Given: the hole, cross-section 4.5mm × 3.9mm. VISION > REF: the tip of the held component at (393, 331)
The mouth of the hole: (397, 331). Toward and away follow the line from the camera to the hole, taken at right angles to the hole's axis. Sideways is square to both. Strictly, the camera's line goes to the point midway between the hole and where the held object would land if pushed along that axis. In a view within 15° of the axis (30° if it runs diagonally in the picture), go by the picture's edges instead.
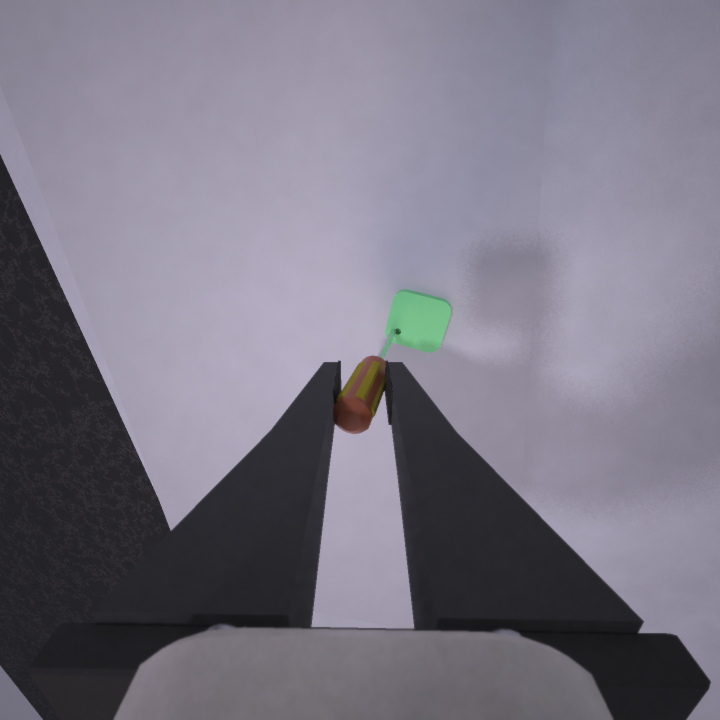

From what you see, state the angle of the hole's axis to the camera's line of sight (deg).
19
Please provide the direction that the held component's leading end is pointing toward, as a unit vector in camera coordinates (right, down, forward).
[0.24, -0.35, 0.91]
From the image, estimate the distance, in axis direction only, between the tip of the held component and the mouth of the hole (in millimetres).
2
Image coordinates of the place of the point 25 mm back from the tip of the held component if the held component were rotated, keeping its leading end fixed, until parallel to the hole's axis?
(386, 344)
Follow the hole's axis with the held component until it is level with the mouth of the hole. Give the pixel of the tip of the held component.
(393, 330)
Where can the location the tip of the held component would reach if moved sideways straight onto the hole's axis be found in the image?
(397, 332)
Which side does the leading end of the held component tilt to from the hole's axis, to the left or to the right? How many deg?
0°
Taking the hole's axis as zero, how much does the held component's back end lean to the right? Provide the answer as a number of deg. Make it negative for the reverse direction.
0
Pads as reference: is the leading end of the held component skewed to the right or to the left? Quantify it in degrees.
13° right
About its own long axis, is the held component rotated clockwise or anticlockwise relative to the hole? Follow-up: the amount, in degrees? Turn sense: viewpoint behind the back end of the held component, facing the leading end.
Hard to tell from this view: probably between 1° anticlockwise and 42° anticlockwise. A closer look or another angle would help.
